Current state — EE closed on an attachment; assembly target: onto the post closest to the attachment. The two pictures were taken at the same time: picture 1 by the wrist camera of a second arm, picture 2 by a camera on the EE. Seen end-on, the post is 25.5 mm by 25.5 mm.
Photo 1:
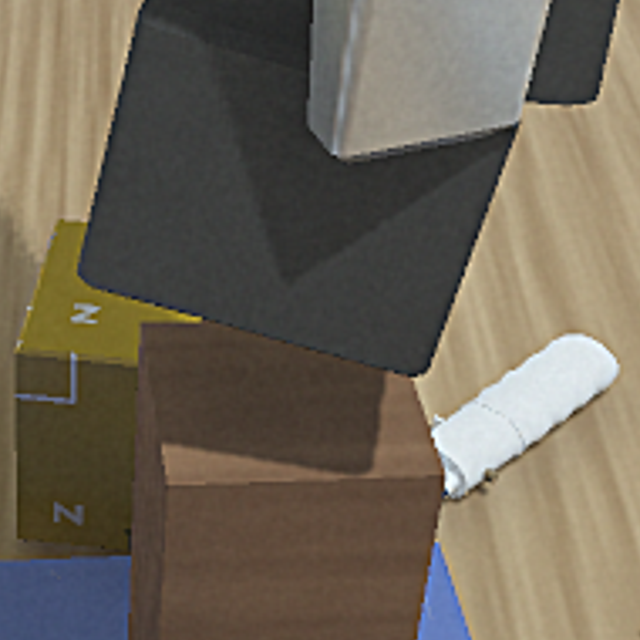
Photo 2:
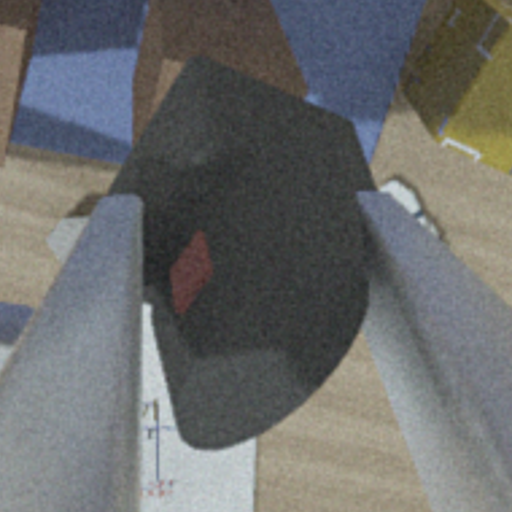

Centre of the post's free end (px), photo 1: (286, 395)
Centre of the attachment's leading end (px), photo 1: (265, 258)
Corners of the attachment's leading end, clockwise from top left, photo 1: (125, 150), (429, 237), (428, 384), (71, 283)
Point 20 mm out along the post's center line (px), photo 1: (305, 213)
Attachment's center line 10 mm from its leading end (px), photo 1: (296, 156)
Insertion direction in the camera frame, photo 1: [-0.05, 0.76, 0.64]
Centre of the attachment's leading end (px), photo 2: (228, 160)
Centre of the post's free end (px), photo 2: (218, 142)
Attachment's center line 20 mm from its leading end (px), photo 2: (244, 241)
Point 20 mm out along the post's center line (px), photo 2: (227, 190)
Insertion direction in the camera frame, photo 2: [-0.02, -0.47, 0.88]
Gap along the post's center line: 15.6 mm
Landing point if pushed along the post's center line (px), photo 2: (221, 124)
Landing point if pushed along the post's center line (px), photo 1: (253, 398)
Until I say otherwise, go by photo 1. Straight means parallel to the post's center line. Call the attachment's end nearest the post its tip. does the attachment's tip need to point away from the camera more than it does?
yes
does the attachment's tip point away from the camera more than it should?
no
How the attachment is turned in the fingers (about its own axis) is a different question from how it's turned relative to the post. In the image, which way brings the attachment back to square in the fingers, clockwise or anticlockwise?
anticlockwise
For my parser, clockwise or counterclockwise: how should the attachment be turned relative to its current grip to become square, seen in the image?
counterclockwise
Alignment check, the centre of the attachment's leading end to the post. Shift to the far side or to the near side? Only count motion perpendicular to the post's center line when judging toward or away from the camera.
Far side
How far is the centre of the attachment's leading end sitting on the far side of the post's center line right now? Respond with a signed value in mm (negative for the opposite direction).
-1.0
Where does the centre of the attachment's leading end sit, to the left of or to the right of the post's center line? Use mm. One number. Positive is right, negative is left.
-3.1
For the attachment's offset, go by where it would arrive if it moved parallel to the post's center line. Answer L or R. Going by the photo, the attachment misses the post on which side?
L
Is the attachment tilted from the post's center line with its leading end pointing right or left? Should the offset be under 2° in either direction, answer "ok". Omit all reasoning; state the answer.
Left
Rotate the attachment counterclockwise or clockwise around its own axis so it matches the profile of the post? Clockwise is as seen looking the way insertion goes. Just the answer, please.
Counterclockwise
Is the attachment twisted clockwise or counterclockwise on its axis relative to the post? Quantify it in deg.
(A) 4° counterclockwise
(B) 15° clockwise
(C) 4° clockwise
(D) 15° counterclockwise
B
